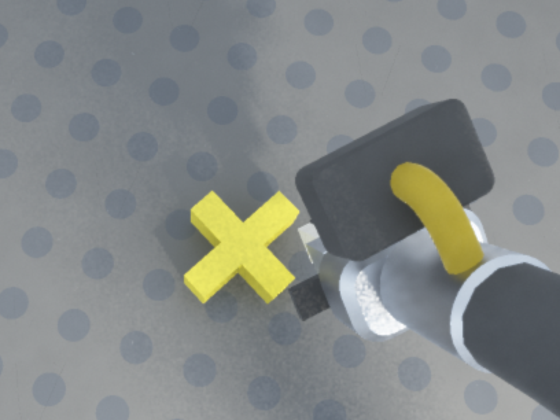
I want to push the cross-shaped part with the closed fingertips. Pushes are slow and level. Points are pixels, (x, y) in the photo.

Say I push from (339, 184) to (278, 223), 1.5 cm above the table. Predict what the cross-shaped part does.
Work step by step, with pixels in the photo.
In the photo, it goes mostly left.
The center of mass is at (240, 248).
The push's line passes through the center of mass.
Pushing left, through the center of mass, slides it with almost no turn.
Answer: It slides along with almost no turn.
